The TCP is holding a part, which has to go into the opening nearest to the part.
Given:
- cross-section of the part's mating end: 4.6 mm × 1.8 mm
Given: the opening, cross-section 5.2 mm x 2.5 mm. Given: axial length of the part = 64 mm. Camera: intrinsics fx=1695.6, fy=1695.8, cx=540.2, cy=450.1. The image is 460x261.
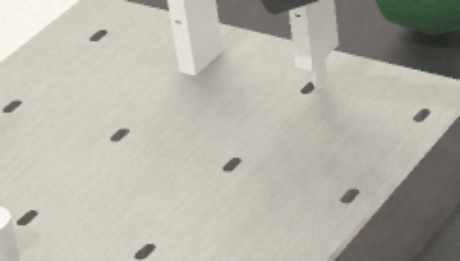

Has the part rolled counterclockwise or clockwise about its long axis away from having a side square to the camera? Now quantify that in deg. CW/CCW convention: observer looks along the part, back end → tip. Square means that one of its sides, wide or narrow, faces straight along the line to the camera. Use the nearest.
Can't tell exactly from this view: probably between 57° clockwise and 19° clockwise. A closer look or another angle would help.

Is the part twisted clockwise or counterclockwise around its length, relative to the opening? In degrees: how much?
Can't tell exactly from this view: probably between 31° clockwise and 8° counterclockwise. A closer look or another angle would help.

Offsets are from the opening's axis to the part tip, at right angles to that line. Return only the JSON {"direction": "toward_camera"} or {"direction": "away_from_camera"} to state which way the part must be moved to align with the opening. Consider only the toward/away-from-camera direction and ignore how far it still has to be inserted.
{"direction": "away_from_camera"}

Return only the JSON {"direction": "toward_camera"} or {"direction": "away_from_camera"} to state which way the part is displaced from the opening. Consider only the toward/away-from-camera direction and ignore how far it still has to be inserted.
{"direction": "toward_camera"}

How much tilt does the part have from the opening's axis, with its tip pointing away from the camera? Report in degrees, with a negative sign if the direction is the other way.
0

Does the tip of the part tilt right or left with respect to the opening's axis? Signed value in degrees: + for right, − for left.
0
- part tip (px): (320, 85)
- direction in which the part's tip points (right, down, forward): [0.01, 0.72, 0.70]
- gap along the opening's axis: 1.2 mm
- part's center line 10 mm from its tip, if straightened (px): (316, 43)
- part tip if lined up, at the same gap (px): (308, 82)
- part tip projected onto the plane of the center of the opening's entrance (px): (321, 90)
